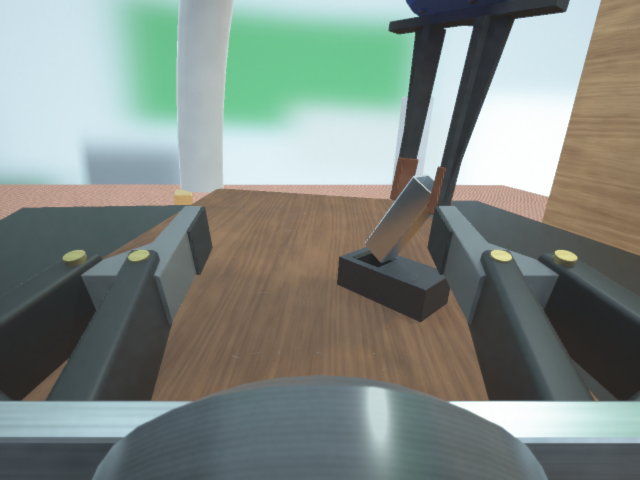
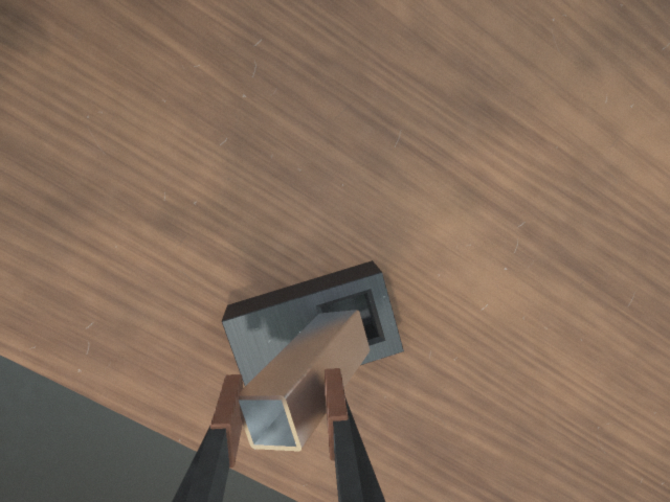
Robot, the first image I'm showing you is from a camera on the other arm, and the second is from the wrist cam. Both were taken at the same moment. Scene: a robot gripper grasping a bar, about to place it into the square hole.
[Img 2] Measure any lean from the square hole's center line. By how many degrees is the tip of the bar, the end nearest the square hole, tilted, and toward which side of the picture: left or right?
30.5° to the right
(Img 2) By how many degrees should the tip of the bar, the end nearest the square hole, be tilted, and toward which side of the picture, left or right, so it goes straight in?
30.5° to the left
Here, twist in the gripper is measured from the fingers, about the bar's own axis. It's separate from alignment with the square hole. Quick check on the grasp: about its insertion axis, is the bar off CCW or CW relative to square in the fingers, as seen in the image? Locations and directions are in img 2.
CCW
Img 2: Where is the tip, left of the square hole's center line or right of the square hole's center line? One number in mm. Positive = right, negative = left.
-4
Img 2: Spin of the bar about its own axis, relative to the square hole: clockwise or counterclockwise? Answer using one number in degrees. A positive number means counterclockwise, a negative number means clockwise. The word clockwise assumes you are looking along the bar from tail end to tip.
-0.9
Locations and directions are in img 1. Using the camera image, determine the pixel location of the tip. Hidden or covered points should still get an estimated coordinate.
(380, 250)
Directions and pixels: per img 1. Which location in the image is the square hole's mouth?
(374, 258)
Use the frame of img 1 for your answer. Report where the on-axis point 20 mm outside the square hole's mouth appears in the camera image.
(377, 233)
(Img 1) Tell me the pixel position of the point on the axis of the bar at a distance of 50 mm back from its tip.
(418, 200)
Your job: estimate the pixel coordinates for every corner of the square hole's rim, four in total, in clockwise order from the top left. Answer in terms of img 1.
(354, 257), (371, 251), (394, 259), (377, 266)
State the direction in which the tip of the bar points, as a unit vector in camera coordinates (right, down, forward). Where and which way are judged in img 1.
[-0.41, 0.68, 0.61]
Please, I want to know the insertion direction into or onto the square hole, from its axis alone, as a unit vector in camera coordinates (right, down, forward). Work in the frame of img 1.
[-0.06, 0.94, 0.33]
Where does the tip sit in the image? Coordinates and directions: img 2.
(343, 332)
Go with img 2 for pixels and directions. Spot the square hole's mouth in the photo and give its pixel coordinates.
(351, 323)
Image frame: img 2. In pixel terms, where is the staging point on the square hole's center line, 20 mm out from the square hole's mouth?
(357, 340)
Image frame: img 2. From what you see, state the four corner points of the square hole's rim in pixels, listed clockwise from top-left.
(321, 308), (367, 294), (380, 338), (334, 352)
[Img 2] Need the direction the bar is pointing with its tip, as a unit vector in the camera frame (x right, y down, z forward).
[0.40, -0.31, 0.86]
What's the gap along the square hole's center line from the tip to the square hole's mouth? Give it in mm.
8 mm
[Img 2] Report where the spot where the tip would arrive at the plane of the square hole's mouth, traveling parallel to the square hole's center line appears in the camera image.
(341, 326)
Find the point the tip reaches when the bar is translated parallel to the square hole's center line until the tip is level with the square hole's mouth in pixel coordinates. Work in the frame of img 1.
(379, 259)
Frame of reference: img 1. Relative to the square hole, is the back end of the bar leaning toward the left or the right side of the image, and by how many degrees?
Toward the right side, 25.1 degrees
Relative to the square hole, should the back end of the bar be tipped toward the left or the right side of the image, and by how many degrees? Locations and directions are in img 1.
Toward the left side, 25.1 degrees
